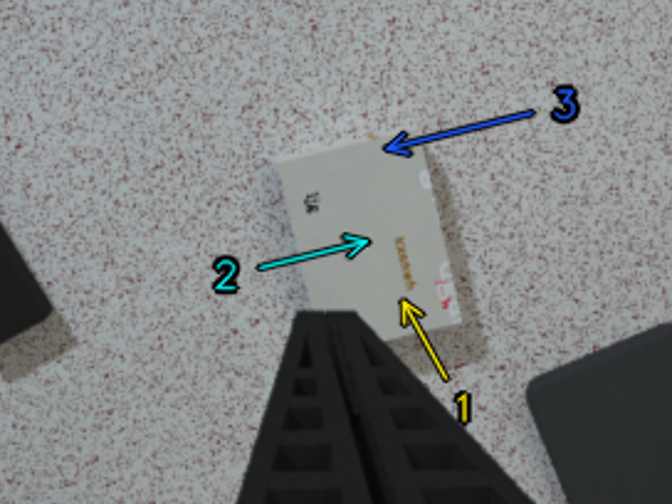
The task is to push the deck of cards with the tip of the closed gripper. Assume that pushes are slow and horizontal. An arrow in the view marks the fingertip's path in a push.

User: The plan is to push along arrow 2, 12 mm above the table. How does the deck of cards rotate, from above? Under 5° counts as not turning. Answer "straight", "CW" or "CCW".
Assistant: straight
